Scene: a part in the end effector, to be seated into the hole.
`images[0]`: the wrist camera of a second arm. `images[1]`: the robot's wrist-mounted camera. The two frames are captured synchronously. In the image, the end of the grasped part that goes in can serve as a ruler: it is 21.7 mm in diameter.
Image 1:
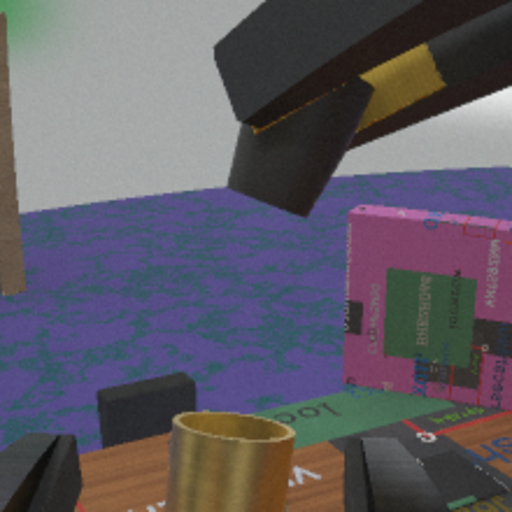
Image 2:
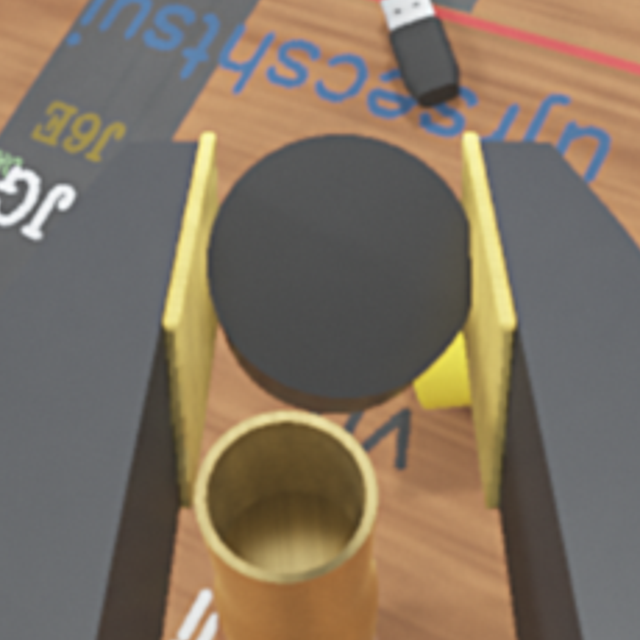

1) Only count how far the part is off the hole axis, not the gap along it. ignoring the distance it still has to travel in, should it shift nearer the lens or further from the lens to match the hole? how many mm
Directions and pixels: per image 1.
nearer the lens, 6.2 mm

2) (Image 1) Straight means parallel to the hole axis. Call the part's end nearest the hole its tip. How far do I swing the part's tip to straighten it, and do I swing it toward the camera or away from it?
5°, toward the camera

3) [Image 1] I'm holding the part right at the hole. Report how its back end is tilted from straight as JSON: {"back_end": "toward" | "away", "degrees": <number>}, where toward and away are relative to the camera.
{"back_end": "toward", "degrees": 5}

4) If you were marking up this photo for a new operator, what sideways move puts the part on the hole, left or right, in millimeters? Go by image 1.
Left, 1.0 mm

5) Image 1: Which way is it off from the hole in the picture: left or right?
Right

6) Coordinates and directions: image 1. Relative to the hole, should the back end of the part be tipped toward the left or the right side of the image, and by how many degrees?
Toward the left side, 14 degrees

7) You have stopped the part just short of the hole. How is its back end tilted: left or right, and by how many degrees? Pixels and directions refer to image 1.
Right, 14°

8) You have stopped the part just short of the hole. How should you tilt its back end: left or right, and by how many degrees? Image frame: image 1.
Left, 14°
